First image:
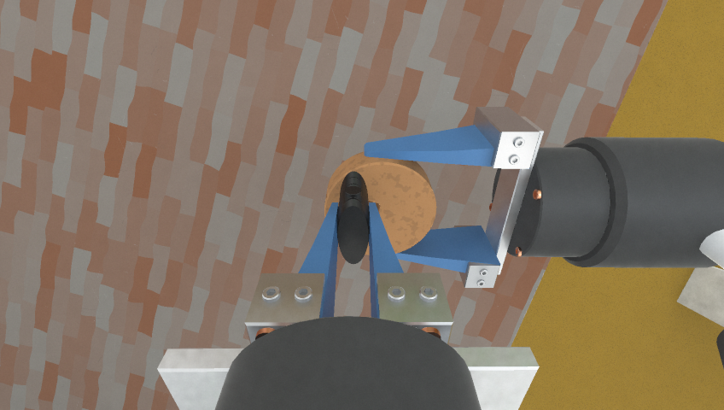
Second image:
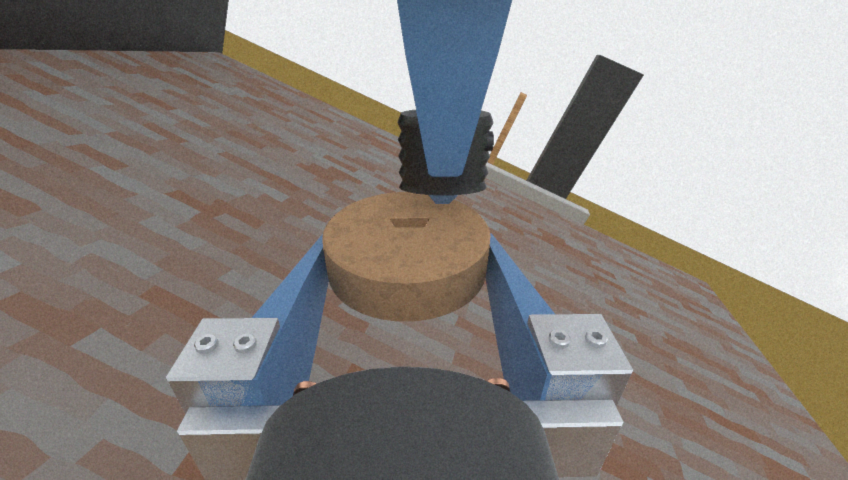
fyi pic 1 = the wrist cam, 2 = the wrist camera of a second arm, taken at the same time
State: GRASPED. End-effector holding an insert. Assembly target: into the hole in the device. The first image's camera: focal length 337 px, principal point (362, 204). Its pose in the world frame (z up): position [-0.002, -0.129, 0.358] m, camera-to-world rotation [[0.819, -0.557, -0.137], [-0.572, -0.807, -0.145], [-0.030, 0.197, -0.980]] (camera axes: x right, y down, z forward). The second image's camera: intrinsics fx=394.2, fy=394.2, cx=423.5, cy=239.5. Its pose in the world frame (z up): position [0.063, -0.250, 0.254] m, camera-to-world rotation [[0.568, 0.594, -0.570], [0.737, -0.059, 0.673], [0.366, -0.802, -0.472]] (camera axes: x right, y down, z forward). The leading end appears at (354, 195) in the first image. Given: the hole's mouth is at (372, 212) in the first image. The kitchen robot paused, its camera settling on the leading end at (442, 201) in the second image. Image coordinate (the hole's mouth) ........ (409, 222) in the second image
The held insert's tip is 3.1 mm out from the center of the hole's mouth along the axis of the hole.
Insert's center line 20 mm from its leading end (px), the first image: (353, 219)
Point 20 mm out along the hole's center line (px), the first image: (374, 237)
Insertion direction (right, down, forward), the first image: [-0.01, -0.54, 0.84]
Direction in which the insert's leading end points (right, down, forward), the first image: [-0.01, -0.54, 0.84]
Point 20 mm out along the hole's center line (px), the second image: (408, 169)
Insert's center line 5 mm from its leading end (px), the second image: (442, 189)
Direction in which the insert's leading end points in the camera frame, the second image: [-0.01, 0.83, 0.55]
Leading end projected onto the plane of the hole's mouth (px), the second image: (442, 209)
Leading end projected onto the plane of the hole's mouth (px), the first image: (354, 192)
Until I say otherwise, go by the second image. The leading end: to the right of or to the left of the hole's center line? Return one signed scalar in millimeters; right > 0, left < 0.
12
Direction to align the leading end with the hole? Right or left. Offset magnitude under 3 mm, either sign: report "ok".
Left
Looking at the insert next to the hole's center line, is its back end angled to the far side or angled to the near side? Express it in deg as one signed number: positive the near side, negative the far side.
0
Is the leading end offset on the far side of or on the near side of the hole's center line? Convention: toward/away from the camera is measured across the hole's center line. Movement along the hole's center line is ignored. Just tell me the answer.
Far side
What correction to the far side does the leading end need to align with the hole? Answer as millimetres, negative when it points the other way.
-10
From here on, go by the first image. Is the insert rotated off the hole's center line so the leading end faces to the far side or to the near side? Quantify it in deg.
0°
